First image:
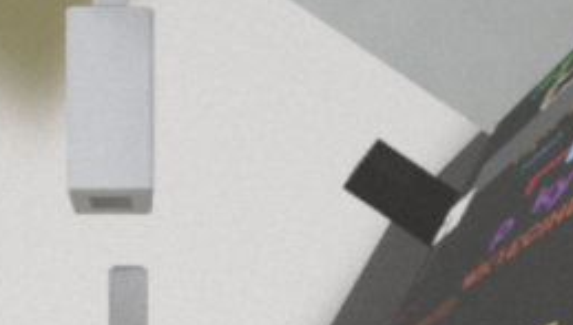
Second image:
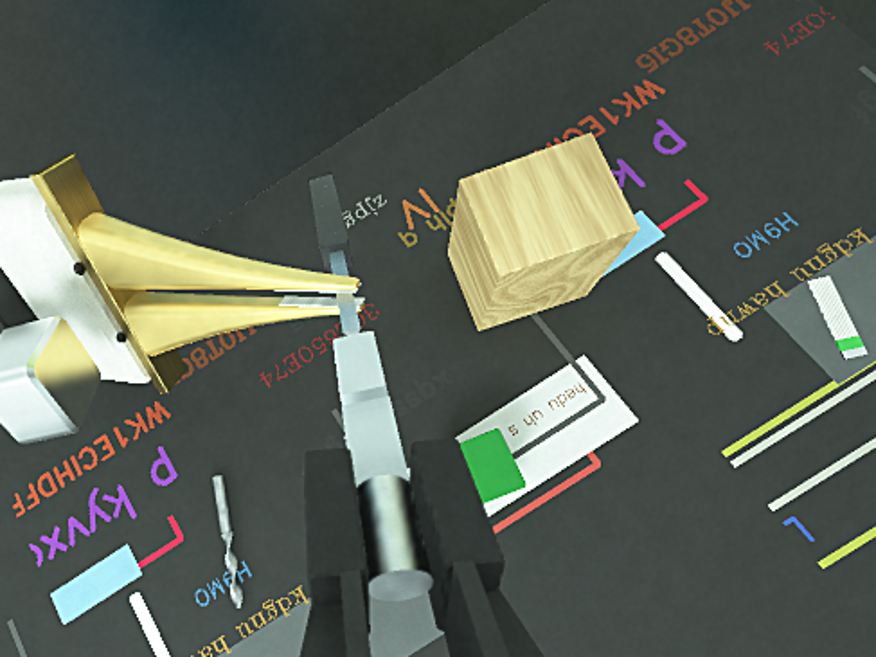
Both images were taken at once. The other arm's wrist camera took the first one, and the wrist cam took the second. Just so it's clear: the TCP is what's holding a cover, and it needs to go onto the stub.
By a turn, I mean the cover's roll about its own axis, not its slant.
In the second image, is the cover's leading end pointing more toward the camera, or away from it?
away
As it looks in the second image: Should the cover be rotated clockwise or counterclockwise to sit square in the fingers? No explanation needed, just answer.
clockwise
